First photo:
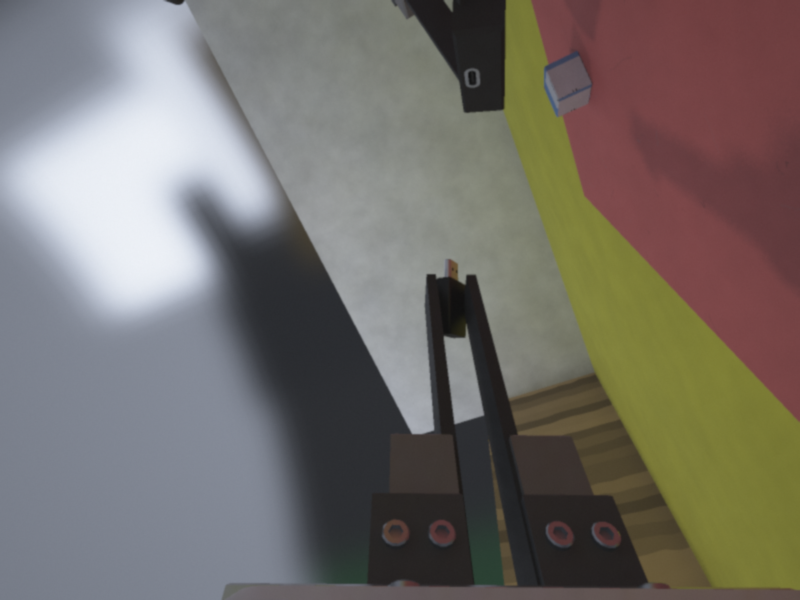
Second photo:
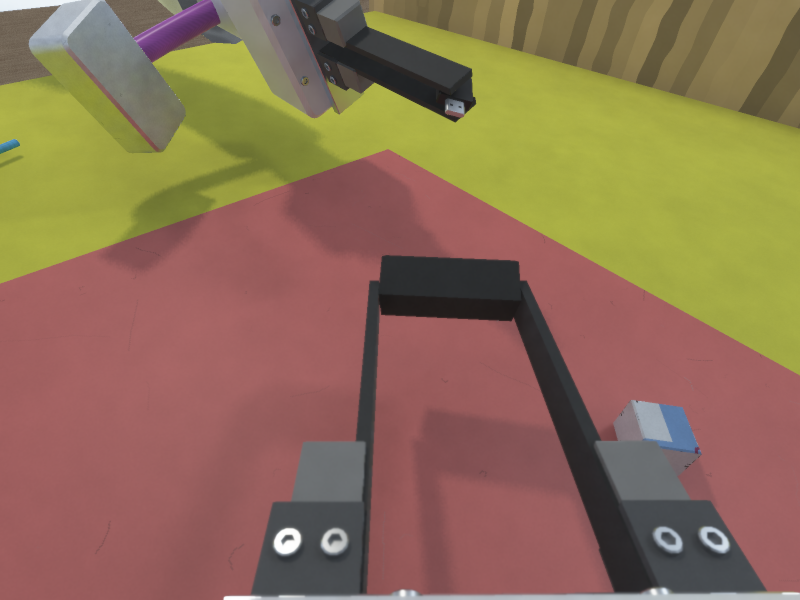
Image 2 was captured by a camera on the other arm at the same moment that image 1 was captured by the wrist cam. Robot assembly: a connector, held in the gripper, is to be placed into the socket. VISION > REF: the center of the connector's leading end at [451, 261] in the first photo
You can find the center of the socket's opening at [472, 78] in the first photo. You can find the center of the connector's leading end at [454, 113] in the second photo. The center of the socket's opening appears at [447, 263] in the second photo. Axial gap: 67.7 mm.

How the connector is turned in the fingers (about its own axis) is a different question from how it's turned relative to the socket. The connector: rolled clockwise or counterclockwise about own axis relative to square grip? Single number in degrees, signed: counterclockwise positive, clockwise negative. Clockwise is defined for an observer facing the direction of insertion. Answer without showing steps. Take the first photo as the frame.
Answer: 29

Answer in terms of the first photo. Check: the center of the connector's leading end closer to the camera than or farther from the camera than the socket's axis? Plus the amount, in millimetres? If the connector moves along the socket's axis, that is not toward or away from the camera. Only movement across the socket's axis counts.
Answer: 1.7 mm farther

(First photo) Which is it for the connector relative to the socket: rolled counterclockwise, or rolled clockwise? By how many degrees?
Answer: 16° counterclockwise

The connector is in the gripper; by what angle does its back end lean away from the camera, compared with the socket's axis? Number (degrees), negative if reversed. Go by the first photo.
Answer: -1

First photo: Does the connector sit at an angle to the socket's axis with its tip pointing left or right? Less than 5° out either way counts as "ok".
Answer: ok
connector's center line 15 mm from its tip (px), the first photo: [451, 304]
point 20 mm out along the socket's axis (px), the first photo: [470, 129]
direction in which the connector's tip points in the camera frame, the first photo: [0.01, -0.98, 0.18]
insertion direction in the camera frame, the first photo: [0.05, -0.99, 0.15]
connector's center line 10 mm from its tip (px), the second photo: [454, 97]
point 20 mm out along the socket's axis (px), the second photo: [448, 217]
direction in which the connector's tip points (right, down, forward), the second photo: [-0.04, 0.87, -0.48]
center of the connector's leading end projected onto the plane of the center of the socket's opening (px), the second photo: [452, 255]
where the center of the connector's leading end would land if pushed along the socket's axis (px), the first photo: [457, 81]
